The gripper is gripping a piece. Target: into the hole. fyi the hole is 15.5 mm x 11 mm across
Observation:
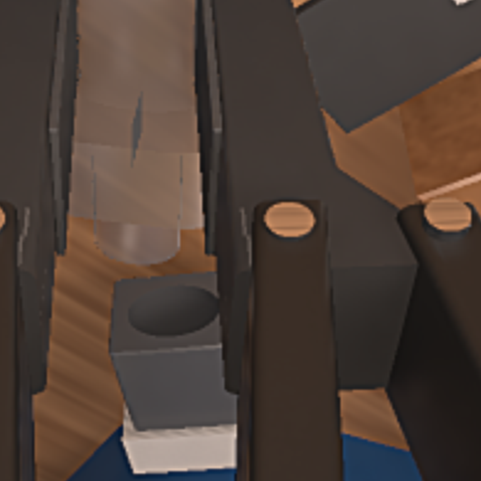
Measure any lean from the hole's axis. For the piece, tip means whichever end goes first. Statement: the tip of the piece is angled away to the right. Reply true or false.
false
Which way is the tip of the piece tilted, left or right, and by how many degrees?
Left, 10 degrees
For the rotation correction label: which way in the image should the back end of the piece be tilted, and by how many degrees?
Left, 10°
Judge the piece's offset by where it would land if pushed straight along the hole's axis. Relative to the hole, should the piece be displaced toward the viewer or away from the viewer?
Toward the viewer
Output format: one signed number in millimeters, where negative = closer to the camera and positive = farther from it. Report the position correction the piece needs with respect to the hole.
-2.9
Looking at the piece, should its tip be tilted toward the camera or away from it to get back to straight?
toward
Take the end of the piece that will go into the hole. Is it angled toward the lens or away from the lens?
Away from the lens
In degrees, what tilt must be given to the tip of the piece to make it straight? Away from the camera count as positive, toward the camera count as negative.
-2°
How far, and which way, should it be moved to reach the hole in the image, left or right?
3.0 mm right
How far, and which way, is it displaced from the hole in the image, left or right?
3.0 mm left
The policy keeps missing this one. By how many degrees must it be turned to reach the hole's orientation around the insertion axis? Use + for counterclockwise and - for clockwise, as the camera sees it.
7°
